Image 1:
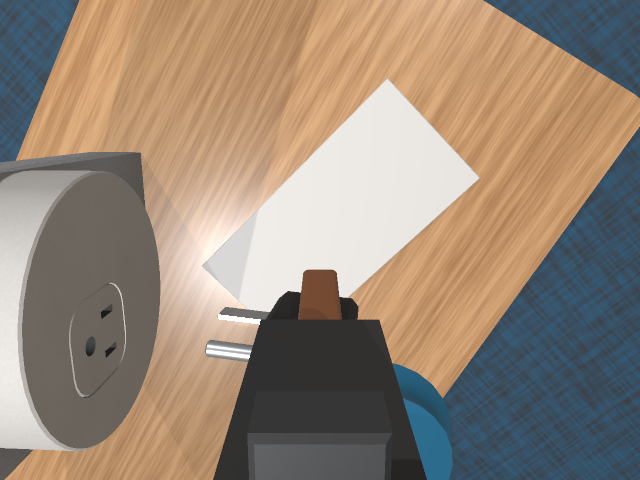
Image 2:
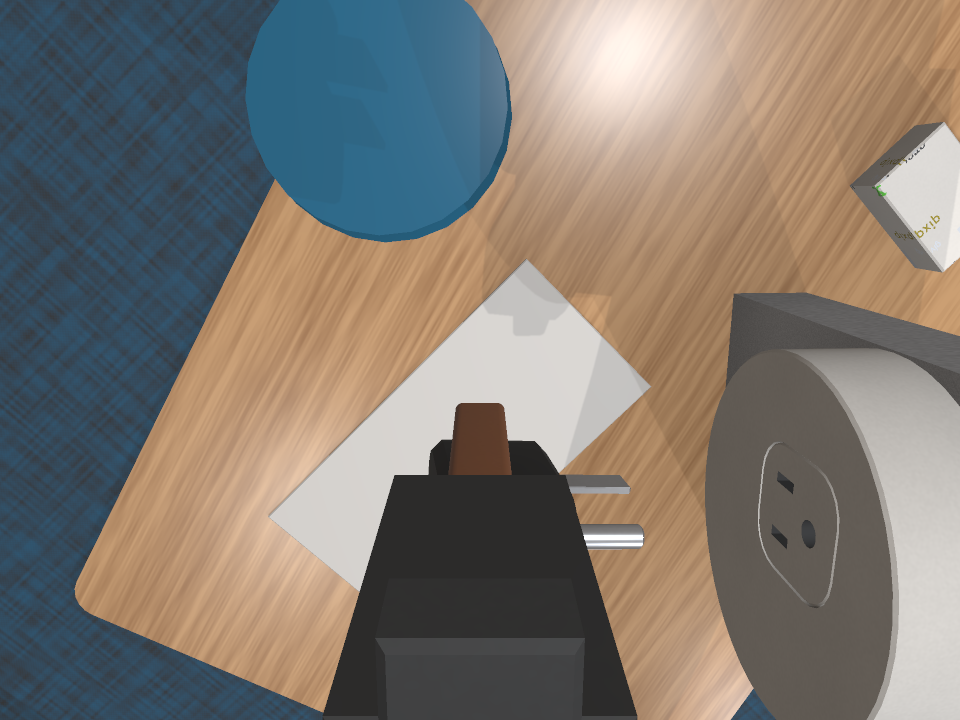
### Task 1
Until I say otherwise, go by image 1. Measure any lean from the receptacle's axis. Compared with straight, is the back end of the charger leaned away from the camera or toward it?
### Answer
Toward the camera

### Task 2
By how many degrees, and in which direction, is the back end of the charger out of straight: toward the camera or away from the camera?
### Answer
2°, toward the camera

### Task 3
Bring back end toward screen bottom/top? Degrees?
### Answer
Toward screen top, 6°

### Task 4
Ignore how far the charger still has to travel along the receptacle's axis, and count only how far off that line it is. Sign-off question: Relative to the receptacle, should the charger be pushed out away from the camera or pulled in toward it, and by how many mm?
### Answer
In toward the camera, 1 mm
